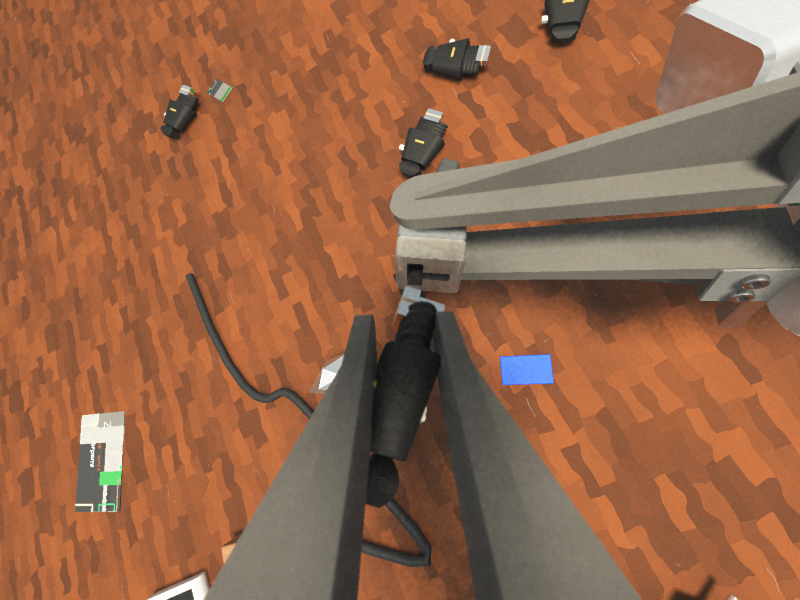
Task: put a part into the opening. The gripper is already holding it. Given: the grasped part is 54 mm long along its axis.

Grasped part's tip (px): (423,300)
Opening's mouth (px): (428,276)
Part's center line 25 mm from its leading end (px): (401,381)
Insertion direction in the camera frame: [0.11, -0.89, 0.44]
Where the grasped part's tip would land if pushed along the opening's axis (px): (425,272)
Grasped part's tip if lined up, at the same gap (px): (426,304)
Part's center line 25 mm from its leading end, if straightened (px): (415,383)
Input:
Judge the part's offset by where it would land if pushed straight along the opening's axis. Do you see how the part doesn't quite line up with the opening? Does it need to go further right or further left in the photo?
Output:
It needs to go further right.
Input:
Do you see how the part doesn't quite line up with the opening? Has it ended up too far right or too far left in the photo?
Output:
It's ended up too far left.
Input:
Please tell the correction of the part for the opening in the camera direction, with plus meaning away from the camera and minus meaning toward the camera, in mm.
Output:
+2.3 mm
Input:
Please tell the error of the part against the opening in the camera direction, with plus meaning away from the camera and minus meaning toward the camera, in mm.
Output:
-2.3 mm
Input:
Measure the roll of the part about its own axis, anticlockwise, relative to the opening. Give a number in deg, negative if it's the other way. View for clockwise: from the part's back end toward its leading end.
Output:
-11
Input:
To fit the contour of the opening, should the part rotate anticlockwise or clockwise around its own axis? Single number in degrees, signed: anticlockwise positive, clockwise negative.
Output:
11
